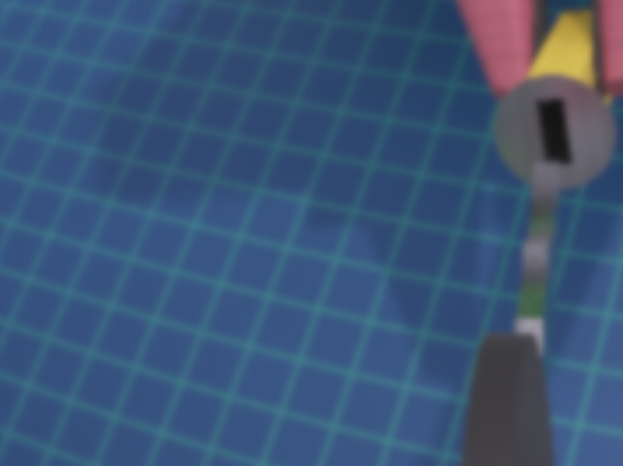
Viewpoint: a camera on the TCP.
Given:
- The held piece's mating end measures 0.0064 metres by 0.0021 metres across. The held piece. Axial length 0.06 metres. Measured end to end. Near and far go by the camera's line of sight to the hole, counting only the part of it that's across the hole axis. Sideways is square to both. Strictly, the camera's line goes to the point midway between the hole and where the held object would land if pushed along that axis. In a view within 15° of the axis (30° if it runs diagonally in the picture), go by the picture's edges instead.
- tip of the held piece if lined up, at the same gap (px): (552, 138)
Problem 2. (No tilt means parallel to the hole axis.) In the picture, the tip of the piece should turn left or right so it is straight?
right
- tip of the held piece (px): (548, 170)
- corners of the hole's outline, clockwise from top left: (535, 100), (563, 97), (573, 164), (545, 166)
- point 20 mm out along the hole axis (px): (524, 205)
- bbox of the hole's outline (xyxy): [535, 97, 573, 166]
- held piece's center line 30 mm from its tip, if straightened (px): (496, 302)
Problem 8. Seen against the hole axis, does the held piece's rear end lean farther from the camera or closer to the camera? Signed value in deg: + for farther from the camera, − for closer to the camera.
12
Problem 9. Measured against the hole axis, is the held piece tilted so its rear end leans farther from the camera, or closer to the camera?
farther
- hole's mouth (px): (554, 132)
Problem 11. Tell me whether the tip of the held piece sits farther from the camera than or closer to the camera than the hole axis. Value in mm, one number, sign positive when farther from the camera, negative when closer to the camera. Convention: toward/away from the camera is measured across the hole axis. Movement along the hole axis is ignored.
3
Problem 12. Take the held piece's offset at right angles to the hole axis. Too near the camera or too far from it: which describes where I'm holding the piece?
Too far from it.
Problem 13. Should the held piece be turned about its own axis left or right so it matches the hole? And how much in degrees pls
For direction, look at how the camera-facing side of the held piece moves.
left, 4°
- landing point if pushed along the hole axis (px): (551, 163)
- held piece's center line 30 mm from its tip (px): (530, 379)
